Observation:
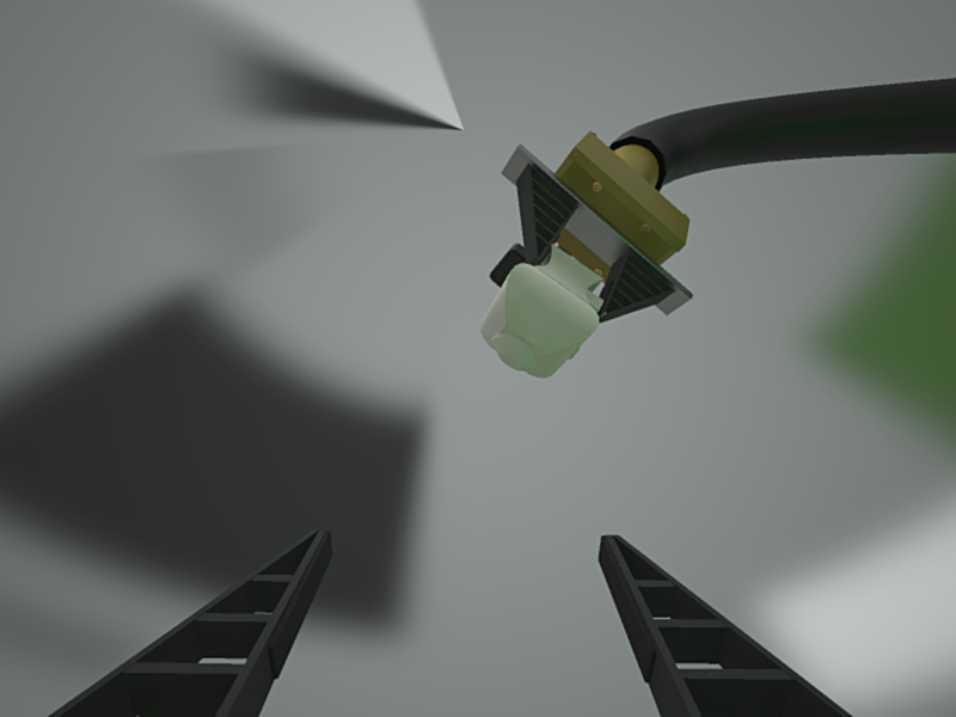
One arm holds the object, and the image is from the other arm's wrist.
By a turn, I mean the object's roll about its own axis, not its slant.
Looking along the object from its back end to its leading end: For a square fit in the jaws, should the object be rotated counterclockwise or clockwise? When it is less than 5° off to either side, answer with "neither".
counterclockwise
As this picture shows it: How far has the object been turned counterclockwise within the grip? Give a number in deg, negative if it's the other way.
8
